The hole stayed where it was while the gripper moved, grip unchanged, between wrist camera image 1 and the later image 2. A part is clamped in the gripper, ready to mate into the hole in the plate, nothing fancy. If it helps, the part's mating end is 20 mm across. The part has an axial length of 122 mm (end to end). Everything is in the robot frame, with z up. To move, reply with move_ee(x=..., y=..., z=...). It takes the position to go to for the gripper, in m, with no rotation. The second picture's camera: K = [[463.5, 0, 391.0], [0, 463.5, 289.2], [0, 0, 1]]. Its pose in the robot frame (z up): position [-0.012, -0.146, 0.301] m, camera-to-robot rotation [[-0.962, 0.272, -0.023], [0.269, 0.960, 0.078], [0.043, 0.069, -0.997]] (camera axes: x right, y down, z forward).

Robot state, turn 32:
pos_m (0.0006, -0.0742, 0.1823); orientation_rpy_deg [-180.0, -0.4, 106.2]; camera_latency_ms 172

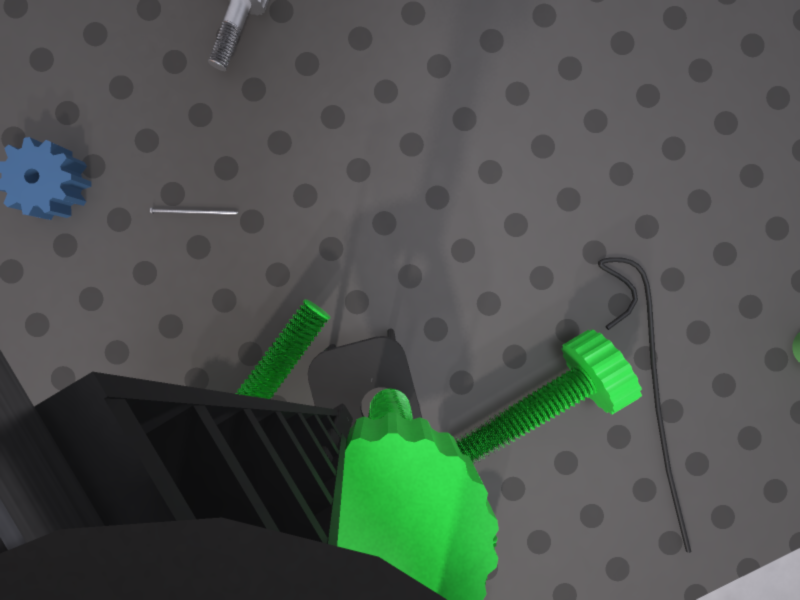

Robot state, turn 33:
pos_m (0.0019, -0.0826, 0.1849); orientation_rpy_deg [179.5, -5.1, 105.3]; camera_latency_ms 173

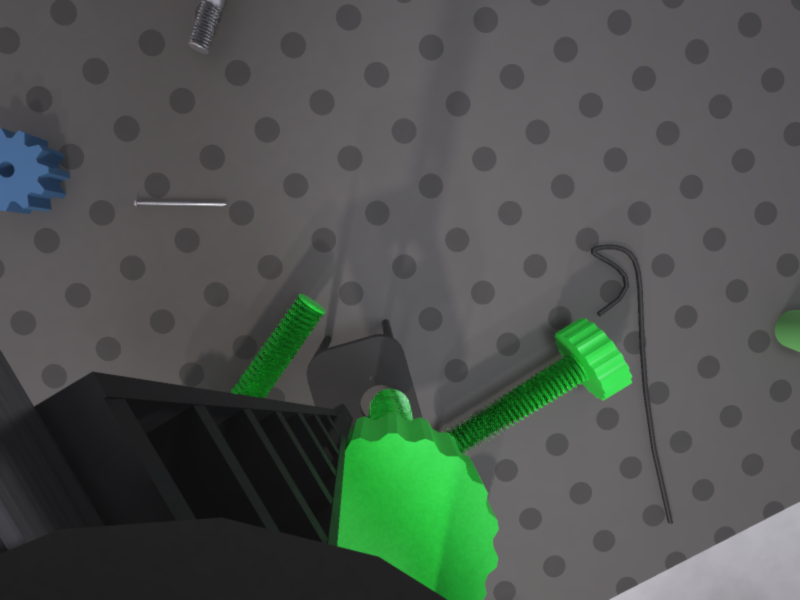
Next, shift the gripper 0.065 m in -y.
move_ee(x=0.0019, y=-0.1476, z=0.1849)
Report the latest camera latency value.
173 ms
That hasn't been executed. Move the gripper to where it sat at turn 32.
move_ee(x=0.0006, y=-0.0742, z=0.1823)
